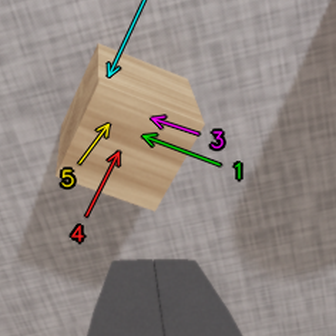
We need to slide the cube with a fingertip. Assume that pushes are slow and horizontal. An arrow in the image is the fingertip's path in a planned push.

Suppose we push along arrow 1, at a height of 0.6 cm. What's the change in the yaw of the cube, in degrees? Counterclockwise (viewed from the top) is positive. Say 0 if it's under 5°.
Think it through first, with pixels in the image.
The push goes from (220, 164) to (143, 136).
In the image, it goes mostly left.
The center of mass is at (125, 124). Projected to the push's height, it's at (123, 106).
The push's line passes below the center of mass.
Pushing left, below the center of mass, turns it clockwise.
Answer: -24
